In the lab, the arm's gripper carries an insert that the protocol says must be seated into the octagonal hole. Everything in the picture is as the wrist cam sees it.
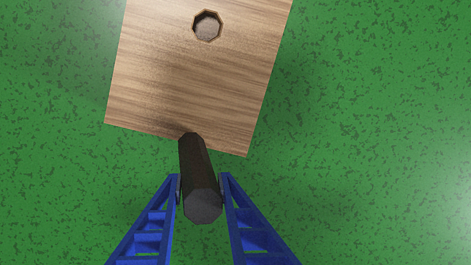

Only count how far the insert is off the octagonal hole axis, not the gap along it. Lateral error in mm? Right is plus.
-6.4 mm
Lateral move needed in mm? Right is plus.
6.4 mm
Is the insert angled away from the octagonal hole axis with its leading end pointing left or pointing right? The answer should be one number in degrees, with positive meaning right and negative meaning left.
-4
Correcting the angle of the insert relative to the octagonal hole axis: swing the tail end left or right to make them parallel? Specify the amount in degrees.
left, 4°
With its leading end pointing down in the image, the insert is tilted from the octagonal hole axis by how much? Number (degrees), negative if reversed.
-1
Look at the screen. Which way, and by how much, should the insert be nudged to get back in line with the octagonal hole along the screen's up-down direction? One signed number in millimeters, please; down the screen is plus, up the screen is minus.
-45.9 mm
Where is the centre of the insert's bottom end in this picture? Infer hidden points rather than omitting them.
(190, 144)
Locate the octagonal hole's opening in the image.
(206, 26)
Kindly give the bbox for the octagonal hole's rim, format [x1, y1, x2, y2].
[192, 10, 221, 41]
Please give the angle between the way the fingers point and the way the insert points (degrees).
4°
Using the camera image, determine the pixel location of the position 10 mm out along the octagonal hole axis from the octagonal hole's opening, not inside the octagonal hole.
(207, 25)
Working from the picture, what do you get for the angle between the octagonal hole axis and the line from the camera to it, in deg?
2°
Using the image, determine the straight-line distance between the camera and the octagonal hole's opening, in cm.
16.1 cm
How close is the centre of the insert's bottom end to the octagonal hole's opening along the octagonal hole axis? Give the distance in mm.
Unclear from nearly end-on: probably 0 to 14 mm. A side view would settle it.
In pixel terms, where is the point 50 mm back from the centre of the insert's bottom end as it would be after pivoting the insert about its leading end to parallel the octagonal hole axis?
(188, 189)
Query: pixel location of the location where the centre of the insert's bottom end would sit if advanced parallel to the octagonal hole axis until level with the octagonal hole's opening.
(190, 143)
